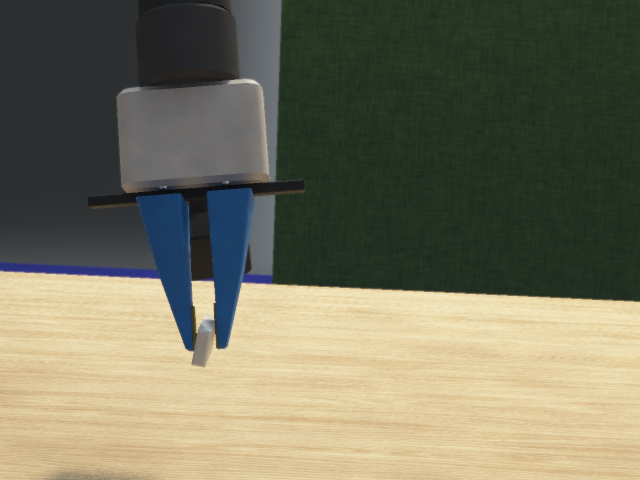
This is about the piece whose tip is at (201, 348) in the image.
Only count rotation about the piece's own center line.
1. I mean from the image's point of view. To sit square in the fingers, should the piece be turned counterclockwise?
Yes
